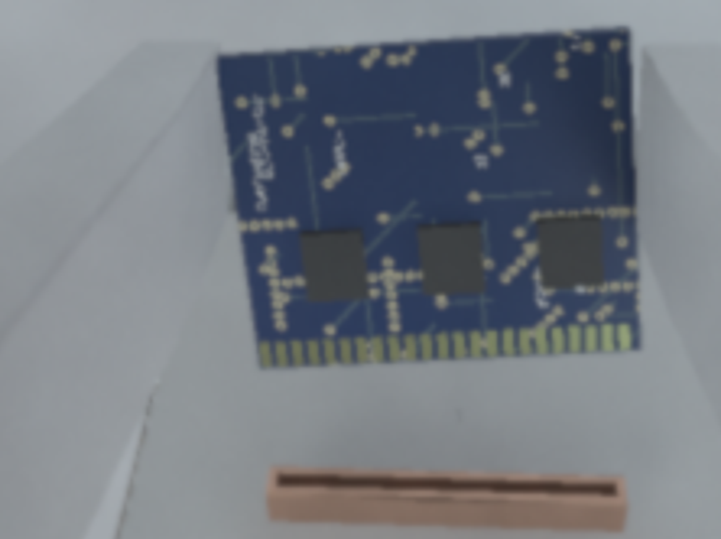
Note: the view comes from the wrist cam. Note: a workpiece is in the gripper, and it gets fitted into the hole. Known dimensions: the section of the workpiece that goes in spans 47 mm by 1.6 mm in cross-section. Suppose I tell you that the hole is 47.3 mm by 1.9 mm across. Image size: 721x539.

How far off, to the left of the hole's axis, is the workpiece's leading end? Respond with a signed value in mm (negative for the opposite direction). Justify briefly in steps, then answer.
Leading end at (448, 357), hole at (445, 484)
Gap along the axis ≈ 29.0 mm
Pushed straight in, it lands at (445, 484)
Its miss has a component of 0.2 px left
Scale that way ≈ 7.21 px/mm
Offset = 0.2 / 7.21 = 0.0 mm
So: 0.0
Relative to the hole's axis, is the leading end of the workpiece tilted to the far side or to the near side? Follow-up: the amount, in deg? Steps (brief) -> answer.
If it were straight, the workpiece would be seen about 35° from end-on
It's seen about 54° from end-on
Its tail end leans 54 - 35 = 19° to the far side, so its leading end points to the near side
So: 19 degrees to the near side
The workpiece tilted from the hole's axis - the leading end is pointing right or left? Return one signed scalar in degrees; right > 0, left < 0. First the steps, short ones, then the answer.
Leading end at (448, 357)
30 mm back along its center line: (428, 136)
If it were straight, that would be at (452, 187)
The difference has a component of 25.6 px left
At about 8.95 px/mm, that's 25.6 / 8.95 = 2.9 mm
Its tail end leans asin(2.9 / 30) = 6° that way, so its leading end points right
So: 6
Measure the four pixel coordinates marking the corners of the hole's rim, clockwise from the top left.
(278, 473), (615, 482), (617, 496), (276, 486)
